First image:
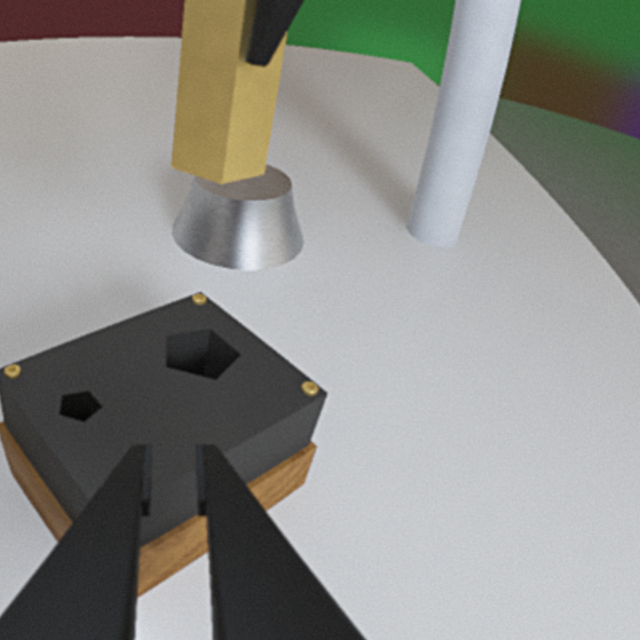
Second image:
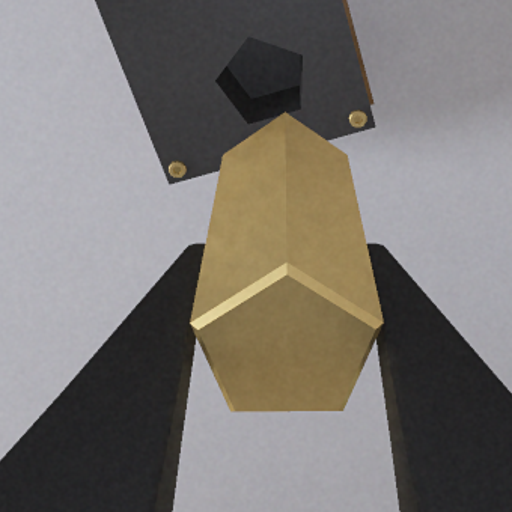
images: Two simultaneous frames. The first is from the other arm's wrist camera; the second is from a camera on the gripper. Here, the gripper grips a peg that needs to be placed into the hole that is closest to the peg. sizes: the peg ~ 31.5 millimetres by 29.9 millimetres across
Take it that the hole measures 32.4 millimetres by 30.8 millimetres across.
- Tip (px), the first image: [216, 166]
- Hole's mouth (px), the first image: [200, 352]
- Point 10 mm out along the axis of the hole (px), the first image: [202, 333]
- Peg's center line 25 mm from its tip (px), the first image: [224, 97]
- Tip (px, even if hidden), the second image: [285, 171]
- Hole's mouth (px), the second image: [263, 81]
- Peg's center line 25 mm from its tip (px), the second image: [285, 216]
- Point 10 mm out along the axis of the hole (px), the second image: [262, 90]
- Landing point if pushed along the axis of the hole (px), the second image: [284, 83]
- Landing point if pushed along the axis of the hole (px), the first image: [194, 340]

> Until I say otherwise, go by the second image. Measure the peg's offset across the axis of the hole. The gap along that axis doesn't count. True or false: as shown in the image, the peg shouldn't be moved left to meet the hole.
False

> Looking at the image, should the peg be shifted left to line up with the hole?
Yes

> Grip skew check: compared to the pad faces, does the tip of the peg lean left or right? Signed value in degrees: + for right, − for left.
0

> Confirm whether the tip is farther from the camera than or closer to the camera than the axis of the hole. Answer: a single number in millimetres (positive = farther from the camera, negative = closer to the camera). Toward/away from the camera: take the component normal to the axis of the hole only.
0.2

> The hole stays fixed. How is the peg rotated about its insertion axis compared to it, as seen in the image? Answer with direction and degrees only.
clockwise 17 degrees

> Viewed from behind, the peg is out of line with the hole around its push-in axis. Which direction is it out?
Clockwise

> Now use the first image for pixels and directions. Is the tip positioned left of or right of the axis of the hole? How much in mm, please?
3.0 mm left

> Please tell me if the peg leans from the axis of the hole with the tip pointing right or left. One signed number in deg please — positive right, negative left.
0
